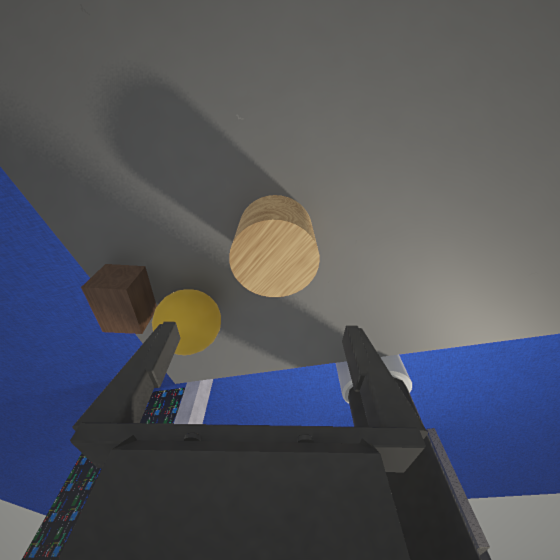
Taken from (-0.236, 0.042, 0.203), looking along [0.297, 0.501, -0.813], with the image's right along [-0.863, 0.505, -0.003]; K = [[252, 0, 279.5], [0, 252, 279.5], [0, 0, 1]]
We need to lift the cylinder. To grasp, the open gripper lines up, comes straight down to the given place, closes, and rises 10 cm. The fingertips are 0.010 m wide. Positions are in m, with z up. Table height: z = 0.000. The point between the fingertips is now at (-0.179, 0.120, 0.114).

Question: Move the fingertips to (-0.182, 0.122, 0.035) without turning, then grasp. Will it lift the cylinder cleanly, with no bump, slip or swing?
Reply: Yes.
